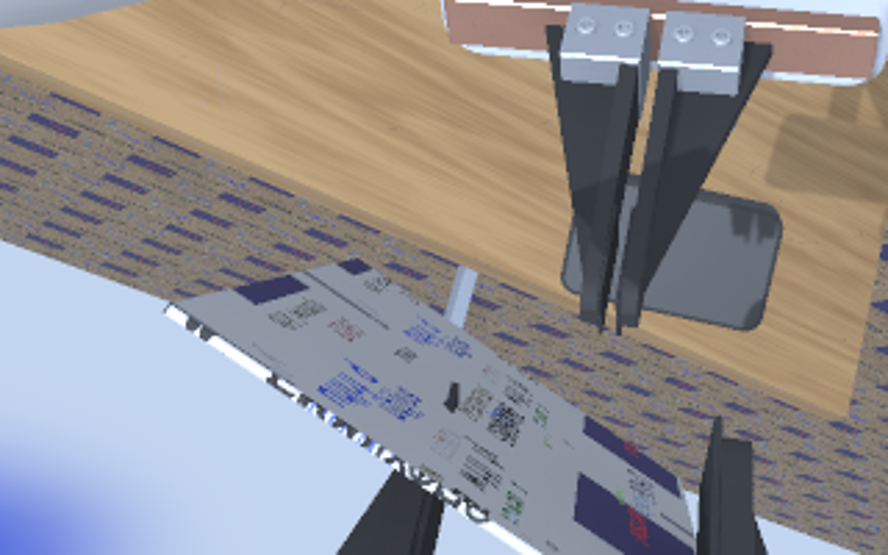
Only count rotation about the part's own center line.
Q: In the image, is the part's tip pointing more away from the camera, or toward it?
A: away
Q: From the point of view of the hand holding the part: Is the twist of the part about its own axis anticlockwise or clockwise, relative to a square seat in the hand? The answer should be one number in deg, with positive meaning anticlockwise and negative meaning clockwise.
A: -27
